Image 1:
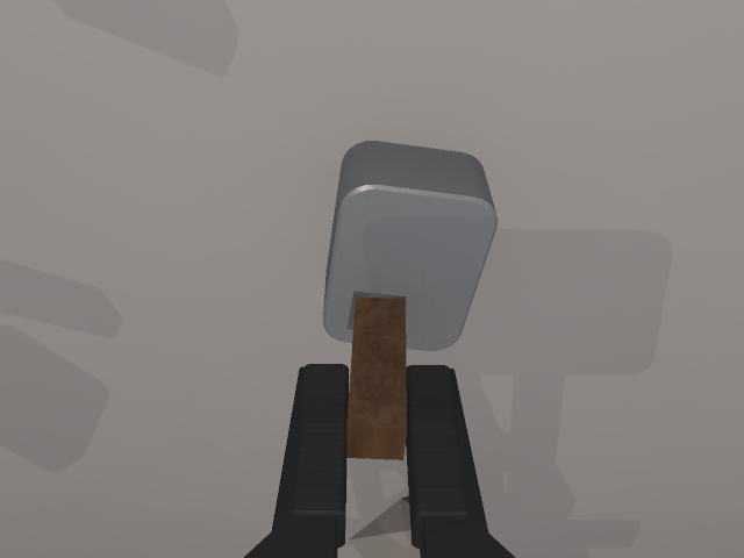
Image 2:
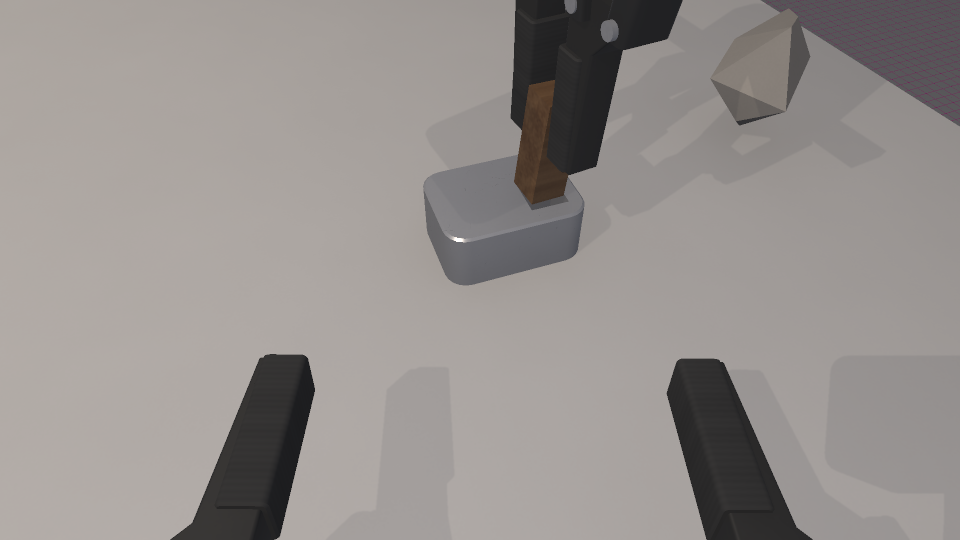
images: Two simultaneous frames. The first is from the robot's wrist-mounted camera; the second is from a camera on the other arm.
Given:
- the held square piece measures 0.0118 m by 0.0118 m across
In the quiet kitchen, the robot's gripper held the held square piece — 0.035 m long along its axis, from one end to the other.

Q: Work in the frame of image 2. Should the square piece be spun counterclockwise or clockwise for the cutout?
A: Clockwise
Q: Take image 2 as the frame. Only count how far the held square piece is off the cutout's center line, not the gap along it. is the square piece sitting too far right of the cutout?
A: no
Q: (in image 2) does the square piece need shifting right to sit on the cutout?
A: yes
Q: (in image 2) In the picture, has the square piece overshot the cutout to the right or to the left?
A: It has overshot to the left.
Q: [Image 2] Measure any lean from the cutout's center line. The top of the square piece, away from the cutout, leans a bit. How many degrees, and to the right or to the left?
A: 5° to the right
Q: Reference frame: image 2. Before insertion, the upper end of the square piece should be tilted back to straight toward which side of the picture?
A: Left
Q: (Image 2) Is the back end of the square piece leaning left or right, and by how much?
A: Right, 5°
